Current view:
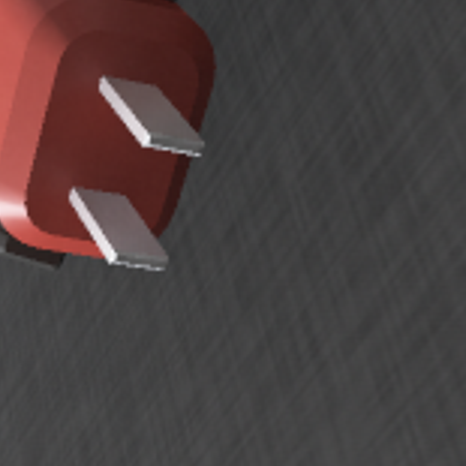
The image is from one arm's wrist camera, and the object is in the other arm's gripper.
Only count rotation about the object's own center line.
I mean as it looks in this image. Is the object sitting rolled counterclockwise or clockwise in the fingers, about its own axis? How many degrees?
8 degrees counterclockwise
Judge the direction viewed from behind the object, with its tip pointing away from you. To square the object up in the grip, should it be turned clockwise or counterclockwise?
counterclockwise
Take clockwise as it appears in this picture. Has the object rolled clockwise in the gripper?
no
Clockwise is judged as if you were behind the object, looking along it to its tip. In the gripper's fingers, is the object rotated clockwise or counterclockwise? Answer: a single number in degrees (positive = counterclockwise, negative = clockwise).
-8
